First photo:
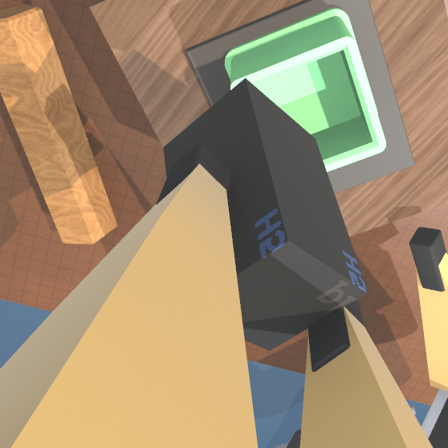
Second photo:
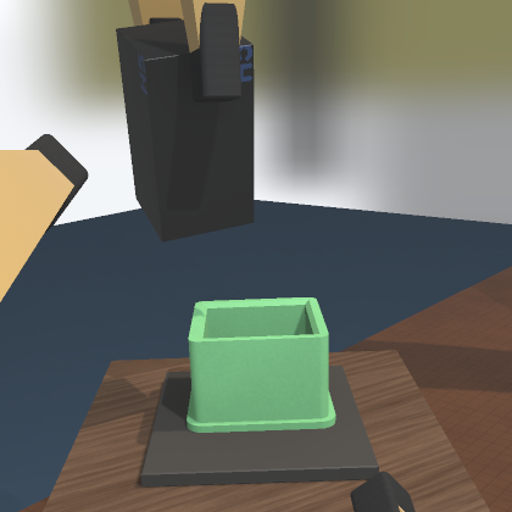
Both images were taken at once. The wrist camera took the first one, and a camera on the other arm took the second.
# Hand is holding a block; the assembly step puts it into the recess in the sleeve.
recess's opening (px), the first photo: (310, 117)
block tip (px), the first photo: (240, 142)
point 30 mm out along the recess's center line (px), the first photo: (322, 162)
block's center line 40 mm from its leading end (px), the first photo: (270, 268)
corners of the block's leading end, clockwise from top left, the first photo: (163, 146), (245, 77), (315, 138), (237, 196)
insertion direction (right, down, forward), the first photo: [-0.05, -0.54, 0.84]
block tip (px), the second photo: (193, 210)
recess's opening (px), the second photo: (257, 317)
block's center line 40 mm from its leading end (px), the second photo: (184, 71)
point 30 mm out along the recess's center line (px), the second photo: (253, 213)
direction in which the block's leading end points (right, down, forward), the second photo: [0.02, 0.77, 0.64]
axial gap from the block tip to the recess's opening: 29.4 mm
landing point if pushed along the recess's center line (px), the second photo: (199, 307)
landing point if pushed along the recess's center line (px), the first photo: (240, 100)

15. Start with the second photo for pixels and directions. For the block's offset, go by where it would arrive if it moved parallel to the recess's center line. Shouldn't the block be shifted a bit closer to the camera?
Yes

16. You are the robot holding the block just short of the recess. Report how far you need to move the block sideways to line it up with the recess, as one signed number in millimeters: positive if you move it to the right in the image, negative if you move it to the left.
+17.0 mm

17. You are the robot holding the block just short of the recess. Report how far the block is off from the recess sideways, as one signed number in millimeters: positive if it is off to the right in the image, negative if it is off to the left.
-17.0 mm

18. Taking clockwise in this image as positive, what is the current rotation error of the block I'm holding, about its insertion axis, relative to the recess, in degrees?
-21°

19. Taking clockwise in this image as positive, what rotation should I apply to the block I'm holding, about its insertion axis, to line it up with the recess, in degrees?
+21°

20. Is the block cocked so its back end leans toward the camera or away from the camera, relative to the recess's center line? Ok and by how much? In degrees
toward, 19°

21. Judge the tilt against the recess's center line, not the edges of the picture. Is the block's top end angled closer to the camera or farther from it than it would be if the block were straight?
It's angled closer to the camera.

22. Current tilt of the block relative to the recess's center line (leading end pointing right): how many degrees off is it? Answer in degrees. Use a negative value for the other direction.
-1

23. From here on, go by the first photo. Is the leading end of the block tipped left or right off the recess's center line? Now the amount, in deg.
left, 5°

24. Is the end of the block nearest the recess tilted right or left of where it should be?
left
